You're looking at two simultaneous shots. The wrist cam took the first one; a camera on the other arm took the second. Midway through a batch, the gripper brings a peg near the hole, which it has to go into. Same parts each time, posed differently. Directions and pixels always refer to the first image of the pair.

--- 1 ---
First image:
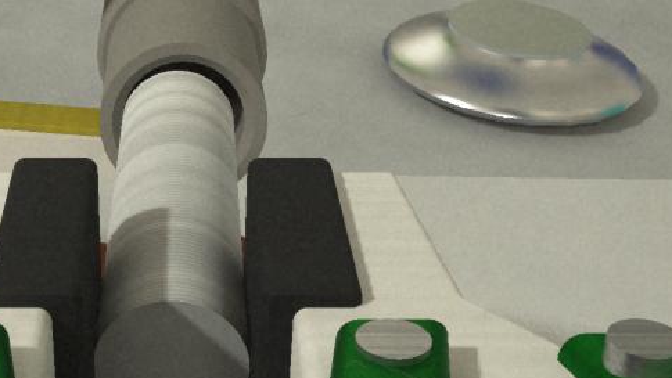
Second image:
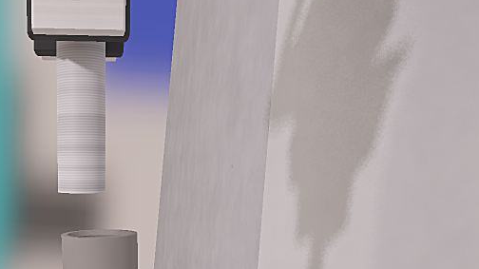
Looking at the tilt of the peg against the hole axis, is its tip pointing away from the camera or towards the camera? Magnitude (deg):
Towards, 1 degree
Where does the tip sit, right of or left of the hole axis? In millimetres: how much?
Left, 0.6 mm
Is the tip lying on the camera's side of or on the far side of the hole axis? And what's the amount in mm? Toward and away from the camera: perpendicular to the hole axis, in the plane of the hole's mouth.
Camera's side, 4.3 mm
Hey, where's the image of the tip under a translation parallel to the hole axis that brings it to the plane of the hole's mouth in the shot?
[177, 89]
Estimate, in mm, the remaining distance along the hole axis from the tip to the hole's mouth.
10.8 mm

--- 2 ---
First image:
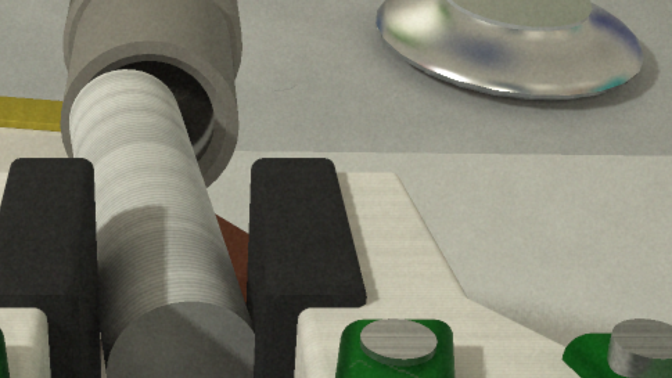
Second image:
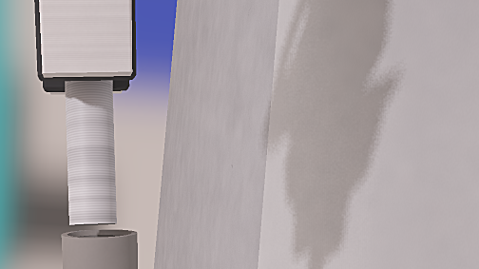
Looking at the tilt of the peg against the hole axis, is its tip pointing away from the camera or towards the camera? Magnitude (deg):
Away, 1 degree
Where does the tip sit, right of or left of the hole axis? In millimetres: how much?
Left, 2.7 mm
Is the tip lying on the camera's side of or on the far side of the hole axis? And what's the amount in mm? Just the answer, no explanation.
Camera's side, 1.4 mm
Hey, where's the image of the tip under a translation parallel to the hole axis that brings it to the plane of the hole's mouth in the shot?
[125, 113]
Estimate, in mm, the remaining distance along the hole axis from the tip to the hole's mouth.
2.6 mm

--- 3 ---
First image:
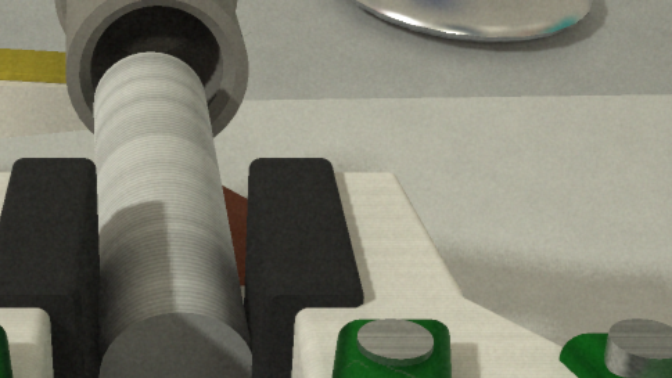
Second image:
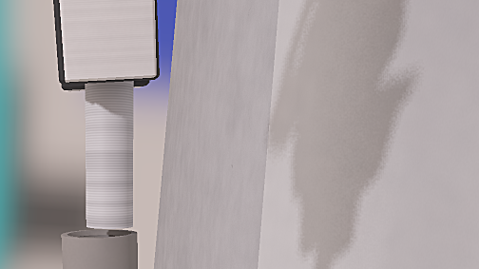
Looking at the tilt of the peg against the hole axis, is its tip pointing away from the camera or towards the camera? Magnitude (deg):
Towards, 1 degree
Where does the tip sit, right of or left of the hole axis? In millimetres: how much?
Left, 1.2 mm
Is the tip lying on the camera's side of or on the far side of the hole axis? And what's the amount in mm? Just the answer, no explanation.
Far side, 2.5 mm
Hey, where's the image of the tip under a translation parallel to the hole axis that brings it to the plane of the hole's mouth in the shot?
[149, 97]
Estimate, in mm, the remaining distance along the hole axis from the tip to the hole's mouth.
1.9 mm

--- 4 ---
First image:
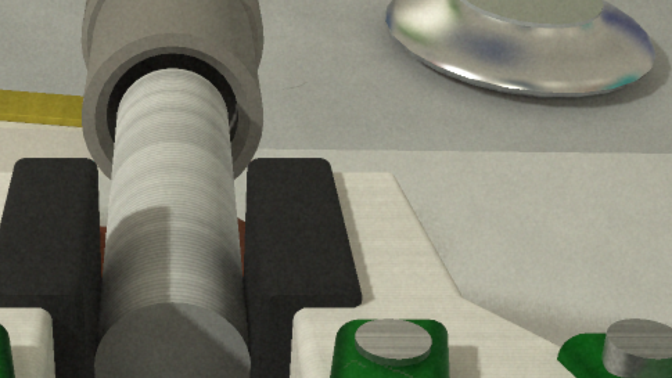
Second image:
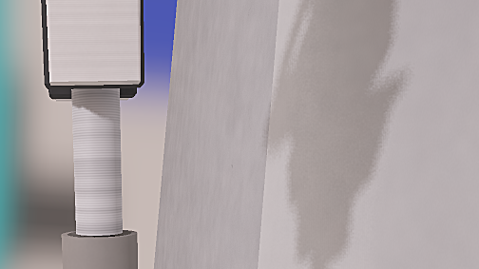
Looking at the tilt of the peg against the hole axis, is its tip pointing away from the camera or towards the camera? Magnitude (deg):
0 degrees
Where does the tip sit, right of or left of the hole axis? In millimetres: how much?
0.0 mm
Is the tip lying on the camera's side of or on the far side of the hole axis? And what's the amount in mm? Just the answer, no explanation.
0.0 mm
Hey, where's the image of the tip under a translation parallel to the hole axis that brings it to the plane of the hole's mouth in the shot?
[172, 121]
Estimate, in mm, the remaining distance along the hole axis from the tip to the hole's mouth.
0.2 mm

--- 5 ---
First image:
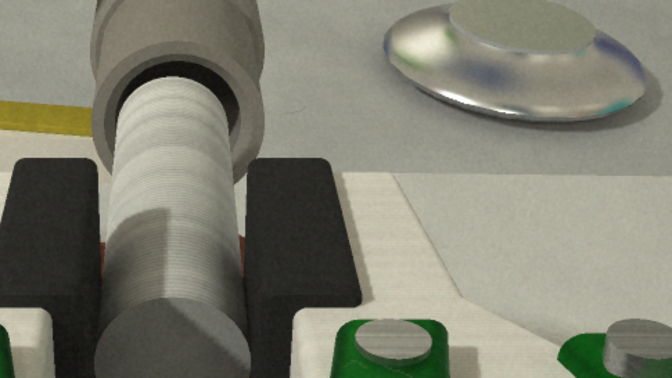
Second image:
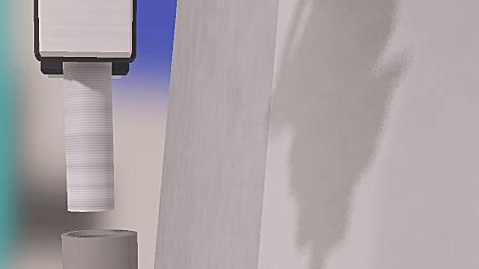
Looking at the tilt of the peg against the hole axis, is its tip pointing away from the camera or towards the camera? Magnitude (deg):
0 degrees
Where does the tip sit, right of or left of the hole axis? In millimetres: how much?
Left, 0.6 mm
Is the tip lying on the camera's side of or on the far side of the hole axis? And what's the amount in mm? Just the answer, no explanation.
Camera's side, 1.9 mm
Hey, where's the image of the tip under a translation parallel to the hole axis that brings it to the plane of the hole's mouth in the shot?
[172, 109]
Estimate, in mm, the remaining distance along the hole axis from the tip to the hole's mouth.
6.2 mm
